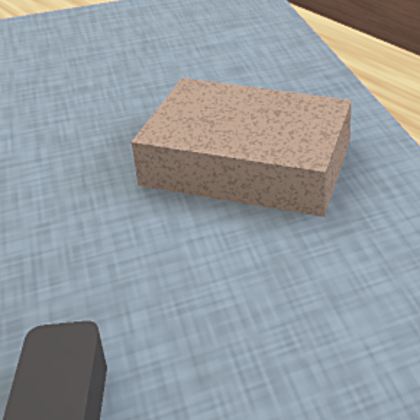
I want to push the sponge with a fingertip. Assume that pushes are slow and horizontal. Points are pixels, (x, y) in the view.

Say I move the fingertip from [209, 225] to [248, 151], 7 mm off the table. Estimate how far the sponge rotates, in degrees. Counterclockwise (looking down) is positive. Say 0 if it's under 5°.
0
